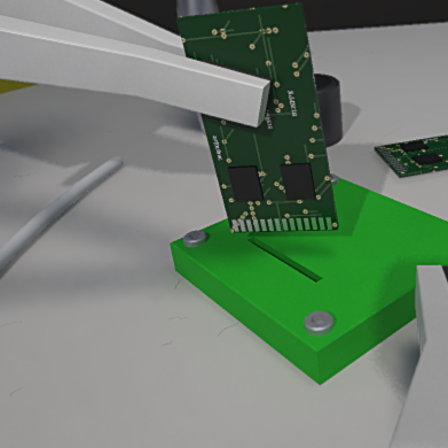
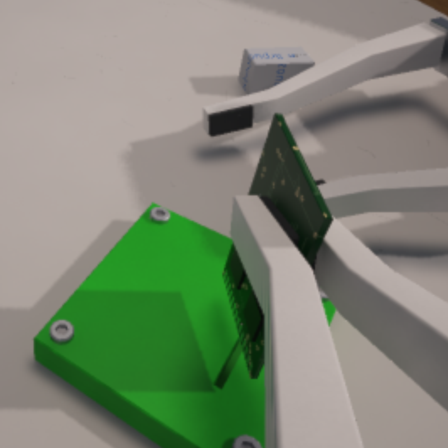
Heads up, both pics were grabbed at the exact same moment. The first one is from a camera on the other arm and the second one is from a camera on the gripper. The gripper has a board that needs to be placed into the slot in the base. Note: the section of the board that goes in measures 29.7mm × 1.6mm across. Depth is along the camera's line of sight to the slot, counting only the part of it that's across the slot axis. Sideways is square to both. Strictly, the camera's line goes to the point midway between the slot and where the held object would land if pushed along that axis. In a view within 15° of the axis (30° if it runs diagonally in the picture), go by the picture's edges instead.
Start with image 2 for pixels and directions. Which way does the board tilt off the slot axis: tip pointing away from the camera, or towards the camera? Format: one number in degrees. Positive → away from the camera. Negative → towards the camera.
3
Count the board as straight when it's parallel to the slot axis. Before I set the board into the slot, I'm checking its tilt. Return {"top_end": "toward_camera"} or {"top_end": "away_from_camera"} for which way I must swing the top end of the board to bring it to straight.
{"top_end": "away_from_camera"}
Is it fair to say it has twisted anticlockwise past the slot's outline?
Yes
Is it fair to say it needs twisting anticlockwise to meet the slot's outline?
No
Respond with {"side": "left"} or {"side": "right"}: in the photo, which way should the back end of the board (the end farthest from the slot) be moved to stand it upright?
{"side": "left"}
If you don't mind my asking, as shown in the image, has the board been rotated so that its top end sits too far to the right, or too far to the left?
Its top end sits 3° too far to the right.
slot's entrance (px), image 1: (282, 258)
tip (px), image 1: (284, 230)
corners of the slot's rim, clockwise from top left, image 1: (246, 240), (253, 236), (323, 278), (316, 282)
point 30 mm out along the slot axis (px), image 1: (270, 155)
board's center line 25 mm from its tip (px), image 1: (265, 143)
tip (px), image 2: (238, 322)
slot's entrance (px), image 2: (241, 342)
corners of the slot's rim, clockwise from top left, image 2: (257, 301), (266, 305), (221, 389), (212, 384)
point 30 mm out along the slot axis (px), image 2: (263, 265)
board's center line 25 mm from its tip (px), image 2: (261, 262)
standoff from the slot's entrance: 7.5 mm
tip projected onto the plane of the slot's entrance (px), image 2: (233, 340)
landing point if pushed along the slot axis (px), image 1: (287, 254)
